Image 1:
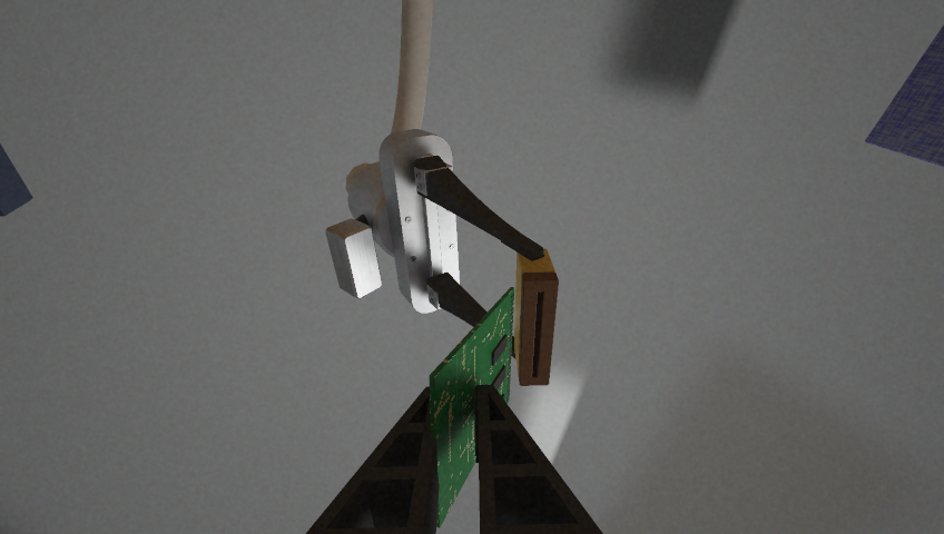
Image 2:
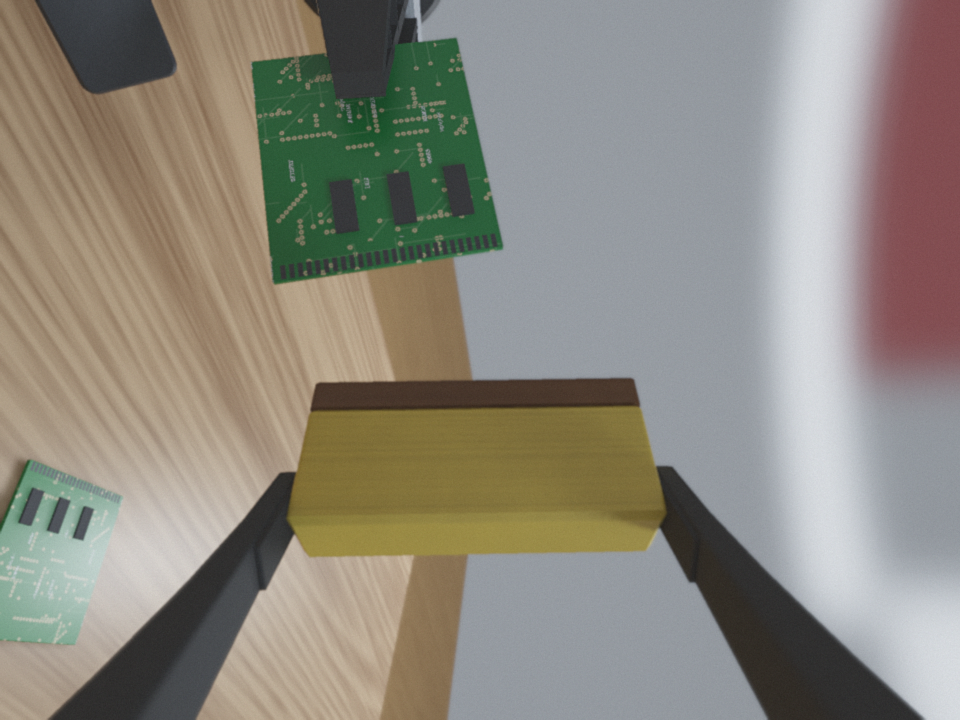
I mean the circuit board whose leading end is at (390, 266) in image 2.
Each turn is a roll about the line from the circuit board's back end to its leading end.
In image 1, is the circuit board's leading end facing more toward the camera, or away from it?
Away
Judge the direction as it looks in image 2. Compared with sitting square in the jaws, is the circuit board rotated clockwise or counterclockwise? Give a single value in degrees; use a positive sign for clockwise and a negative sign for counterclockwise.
-2
